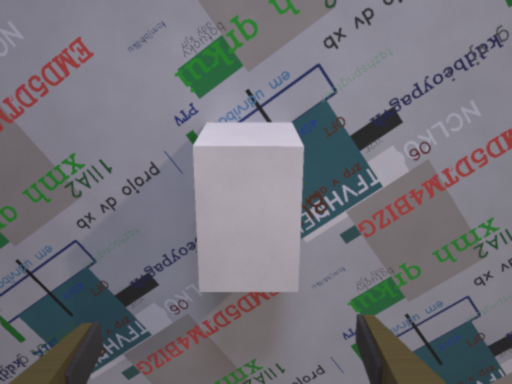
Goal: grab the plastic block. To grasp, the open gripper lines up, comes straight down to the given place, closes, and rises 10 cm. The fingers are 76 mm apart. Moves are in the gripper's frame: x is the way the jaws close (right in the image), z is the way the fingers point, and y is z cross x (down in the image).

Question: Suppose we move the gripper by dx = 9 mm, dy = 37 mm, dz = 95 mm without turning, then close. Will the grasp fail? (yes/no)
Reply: yes

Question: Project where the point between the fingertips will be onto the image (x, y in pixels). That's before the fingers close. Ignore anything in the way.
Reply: (257, 276)

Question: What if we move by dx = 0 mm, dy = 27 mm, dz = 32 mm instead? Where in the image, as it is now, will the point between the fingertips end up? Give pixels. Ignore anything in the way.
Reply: (236, 338)

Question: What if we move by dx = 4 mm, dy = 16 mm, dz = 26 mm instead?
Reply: (245, 321)
